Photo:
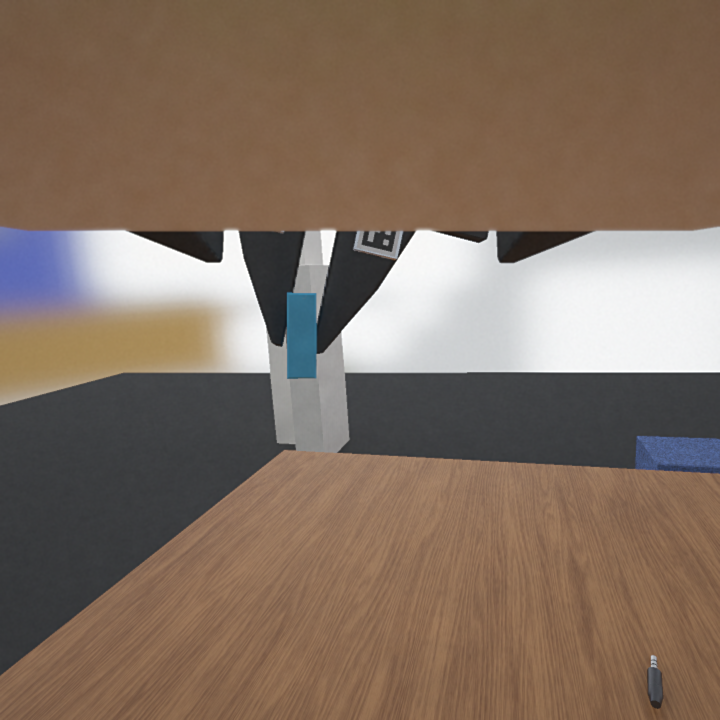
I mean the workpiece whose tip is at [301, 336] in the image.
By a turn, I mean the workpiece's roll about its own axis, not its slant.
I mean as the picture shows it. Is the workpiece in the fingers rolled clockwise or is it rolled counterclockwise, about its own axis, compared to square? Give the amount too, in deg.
Counterclockwise, 11°
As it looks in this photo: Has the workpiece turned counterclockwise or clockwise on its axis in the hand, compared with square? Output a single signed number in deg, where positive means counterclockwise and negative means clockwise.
11
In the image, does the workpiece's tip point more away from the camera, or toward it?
Toward
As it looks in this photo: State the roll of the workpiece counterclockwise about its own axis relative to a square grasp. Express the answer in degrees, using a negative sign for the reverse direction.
11
